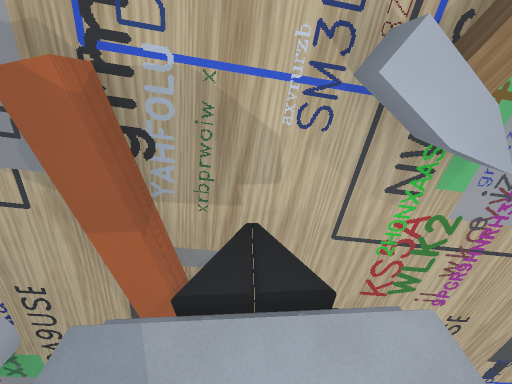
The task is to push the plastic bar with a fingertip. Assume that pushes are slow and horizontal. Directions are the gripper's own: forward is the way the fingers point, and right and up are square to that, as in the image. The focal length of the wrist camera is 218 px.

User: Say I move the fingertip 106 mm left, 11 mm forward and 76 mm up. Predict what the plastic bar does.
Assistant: It slides, and turns counterclockwise by about 15° (seen from above).
